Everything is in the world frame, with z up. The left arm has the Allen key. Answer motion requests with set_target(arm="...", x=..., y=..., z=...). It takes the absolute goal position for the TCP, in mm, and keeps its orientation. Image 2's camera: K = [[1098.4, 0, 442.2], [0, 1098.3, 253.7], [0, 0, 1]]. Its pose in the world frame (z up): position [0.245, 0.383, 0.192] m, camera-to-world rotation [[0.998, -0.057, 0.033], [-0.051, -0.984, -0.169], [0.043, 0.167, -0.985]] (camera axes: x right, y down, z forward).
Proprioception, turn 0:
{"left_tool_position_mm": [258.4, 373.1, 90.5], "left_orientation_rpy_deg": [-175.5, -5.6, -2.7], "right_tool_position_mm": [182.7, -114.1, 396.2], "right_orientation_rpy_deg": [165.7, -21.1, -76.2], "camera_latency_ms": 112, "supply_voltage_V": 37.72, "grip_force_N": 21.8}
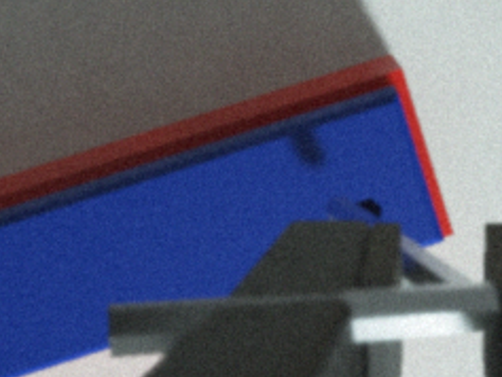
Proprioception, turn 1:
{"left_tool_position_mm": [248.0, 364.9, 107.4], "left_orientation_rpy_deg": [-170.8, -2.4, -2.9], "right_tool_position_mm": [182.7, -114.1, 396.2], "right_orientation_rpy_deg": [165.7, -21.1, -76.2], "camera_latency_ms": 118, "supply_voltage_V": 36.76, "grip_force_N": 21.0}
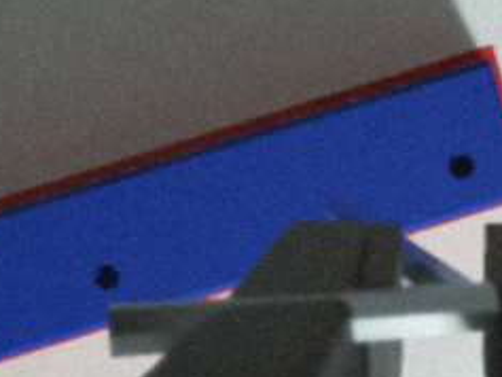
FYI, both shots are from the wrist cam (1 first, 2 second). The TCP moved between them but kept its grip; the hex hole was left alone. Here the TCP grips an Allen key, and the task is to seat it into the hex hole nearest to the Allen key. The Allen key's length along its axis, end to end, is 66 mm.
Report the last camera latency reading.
118 ms
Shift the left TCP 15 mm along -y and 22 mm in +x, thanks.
set_target(arm="left", x=270.0, y=349.9, z=107.4)
